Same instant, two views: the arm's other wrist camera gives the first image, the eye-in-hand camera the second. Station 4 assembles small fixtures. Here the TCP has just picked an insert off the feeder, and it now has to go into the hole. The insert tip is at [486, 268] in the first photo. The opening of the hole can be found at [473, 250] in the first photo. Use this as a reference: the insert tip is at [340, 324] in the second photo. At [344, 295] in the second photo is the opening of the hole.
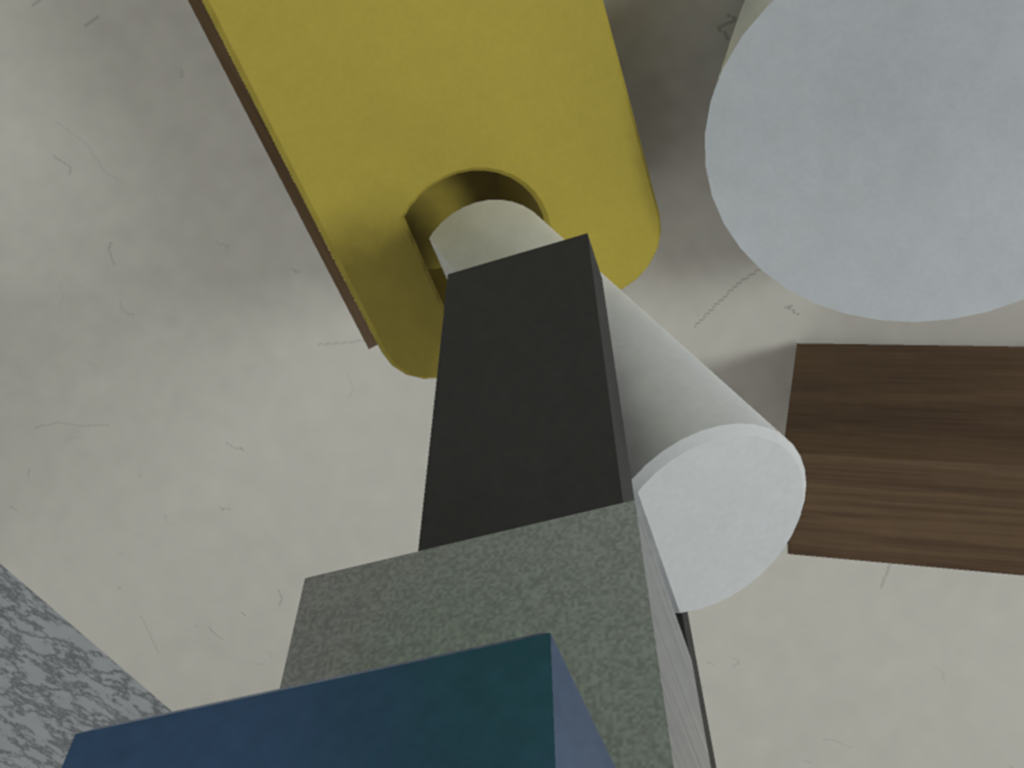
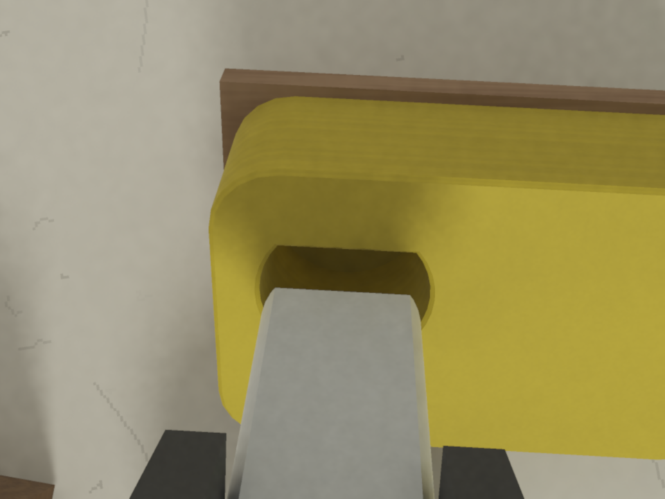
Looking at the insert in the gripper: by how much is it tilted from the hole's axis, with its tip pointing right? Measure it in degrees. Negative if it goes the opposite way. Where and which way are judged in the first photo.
0.0
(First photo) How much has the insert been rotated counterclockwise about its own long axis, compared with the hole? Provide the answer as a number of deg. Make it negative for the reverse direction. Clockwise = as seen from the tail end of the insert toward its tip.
0.0
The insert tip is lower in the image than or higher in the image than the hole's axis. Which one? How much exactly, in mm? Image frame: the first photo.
0 mm
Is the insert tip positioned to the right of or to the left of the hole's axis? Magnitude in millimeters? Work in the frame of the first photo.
0 mm
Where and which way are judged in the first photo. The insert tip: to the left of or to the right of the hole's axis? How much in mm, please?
0 mm
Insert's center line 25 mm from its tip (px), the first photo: [546, 338]
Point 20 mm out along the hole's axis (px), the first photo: [516, 299]
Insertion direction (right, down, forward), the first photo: [-0.34, -0.47, 0.81]
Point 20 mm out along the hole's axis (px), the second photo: [339, 390]
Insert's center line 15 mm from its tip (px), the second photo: [336, 400]
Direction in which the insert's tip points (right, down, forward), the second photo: [0.04, -0.56, 0.83]
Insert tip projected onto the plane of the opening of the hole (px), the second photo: [342, 294]
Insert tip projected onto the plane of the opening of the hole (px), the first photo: [472, 252]
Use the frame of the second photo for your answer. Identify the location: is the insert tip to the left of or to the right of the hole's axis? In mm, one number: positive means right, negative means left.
0
